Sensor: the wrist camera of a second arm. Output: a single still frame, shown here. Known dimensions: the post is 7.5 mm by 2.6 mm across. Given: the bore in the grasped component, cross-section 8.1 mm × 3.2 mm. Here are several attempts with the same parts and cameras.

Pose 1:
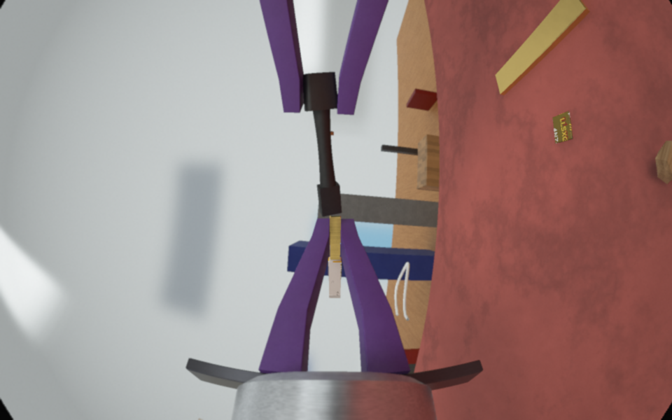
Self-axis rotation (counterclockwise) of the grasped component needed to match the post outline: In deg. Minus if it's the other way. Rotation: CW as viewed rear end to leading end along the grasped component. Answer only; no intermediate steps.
-16.7
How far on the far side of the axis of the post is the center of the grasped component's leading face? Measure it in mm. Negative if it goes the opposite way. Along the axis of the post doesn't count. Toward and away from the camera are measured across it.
-2
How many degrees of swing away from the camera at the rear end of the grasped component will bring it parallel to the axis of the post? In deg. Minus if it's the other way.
-11.4
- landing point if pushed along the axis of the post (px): (330, 218)

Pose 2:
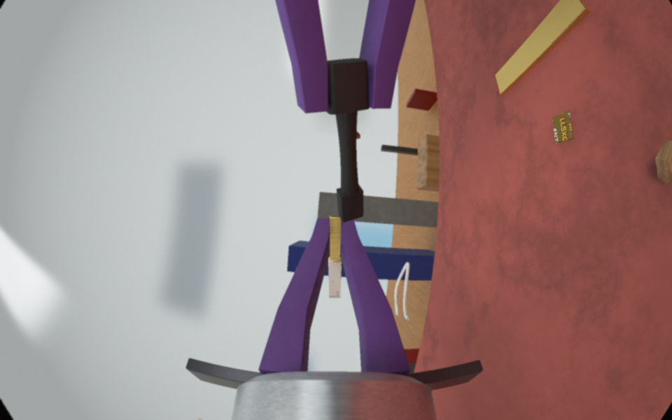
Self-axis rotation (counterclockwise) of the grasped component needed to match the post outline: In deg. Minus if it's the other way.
-19.2
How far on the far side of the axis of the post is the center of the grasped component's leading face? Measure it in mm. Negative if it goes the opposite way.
-14
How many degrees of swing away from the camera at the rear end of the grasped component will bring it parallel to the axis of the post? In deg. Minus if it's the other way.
5.8
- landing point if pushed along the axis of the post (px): (349, 231)

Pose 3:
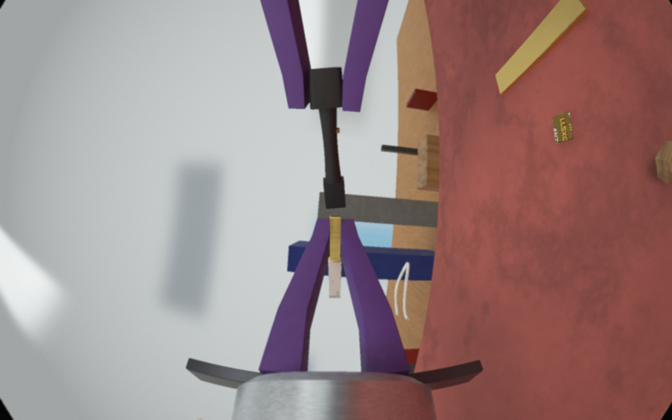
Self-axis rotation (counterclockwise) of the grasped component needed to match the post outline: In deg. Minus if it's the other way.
-2.9
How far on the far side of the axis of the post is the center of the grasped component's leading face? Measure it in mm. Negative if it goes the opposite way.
3
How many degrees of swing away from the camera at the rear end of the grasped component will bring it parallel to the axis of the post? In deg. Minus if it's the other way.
-1.2
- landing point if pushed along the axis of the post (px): (335, 213)

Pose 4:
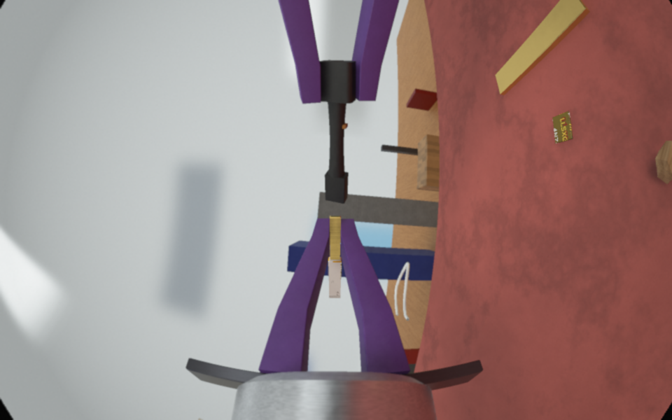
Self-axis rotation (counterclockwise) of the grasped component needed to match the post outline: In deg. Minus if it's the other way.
18.4
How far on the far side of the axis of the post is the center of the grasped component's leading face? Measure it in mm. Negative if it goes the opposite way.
5
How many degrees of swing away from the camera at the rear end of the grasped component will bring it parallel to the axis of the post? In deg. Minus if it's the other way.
2.0
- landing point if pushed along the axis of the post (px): (336, 211)

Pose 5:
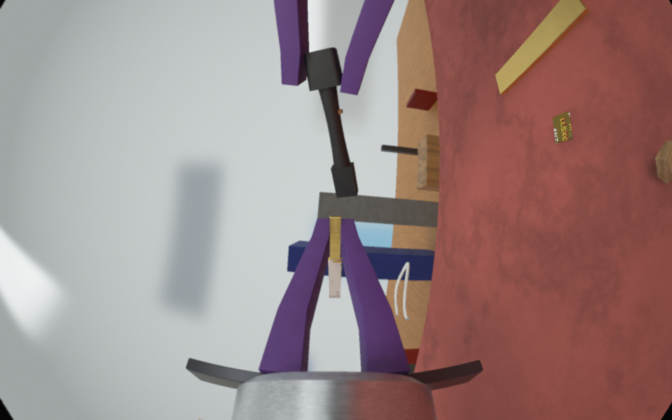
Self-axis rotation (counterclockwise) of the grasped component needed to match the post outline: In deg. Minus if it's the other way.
8.6
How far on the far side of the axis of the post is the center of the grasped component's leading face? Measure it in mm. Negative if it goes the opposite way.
0
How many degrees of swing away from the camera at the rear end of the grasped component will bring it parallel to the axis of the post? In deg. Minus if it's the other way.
-8.4
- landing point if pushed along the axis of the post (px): (346, 217)

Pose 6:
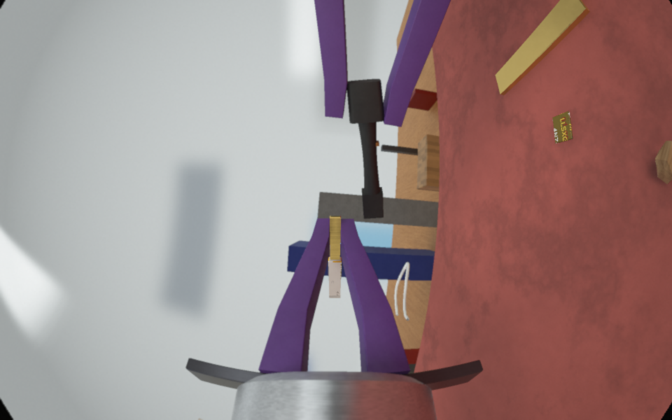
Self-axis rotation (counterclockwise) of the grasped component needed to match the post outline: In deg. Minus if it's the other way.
3.9
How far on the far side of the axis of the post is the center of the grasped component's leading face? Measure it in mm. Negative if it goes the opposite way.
3
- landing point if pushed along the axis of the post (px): (373, 216)

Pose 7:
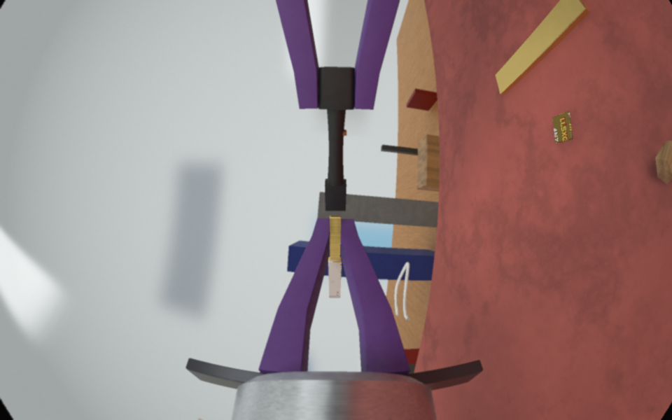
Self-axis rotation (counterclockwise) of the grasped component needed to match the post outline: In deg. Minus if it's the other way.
0.0
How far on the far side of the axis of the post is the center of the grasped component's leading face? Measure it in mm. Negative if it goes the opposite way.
0
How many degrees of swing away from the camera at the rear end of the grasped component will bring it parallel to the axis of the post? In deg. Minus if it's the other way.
0.0
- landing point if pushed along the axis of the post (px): (335, 216)

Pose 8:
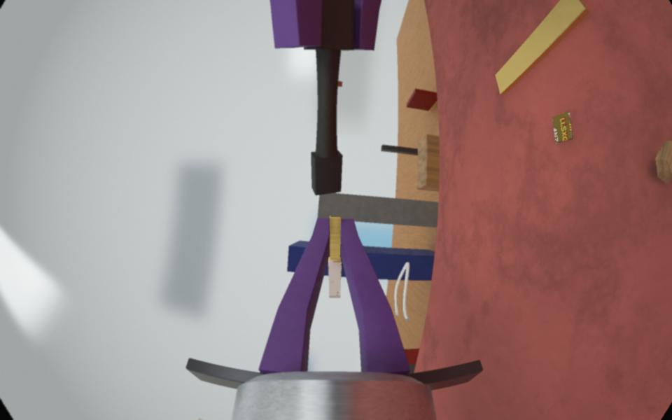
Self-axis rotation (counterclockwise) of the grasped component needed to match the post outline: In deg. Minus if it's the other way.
-17.9
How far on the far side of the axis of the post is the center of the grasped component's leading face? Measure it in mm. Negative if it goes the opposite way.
-26
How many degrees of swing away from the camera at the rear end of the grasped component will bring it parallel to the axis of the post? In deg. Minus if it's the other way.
-1.5
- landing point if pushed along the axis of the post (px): (327, 244)
